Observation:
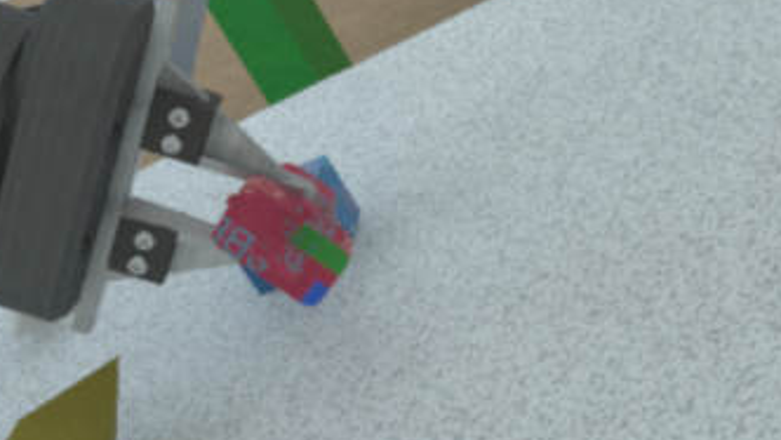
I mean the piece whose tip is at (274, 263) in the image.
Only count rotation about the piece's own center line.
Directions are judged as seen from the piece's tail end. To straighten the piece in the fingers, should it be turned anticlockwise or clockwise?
Clockwise
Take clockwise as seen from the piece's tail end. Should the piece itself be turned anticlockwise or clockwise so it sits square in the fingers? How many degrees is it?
17.0 degrees clockwise
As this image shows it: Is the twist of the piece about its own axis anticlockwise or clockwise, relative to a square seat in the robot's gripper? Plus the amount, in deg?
17.0 degrees clockwise
